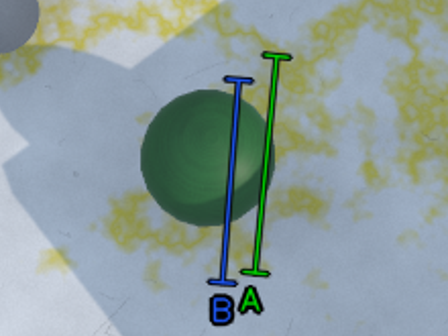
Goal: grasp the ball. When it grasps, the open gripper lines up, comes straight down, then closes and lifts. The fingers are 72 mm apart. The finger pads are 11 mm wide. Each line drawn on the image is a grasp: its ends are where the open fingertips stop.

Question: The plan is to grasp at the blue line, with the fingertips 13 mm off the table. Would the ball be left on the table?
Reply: No
